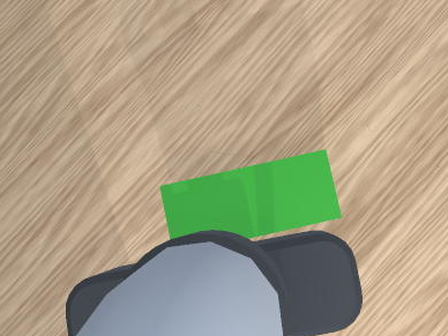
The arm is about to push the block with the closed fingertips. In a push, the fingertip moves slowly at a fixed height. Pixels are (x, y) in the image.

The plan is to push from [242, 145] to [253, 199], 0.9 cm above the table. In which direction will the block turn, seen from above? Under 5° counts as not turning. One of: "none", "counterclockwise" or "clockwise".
none
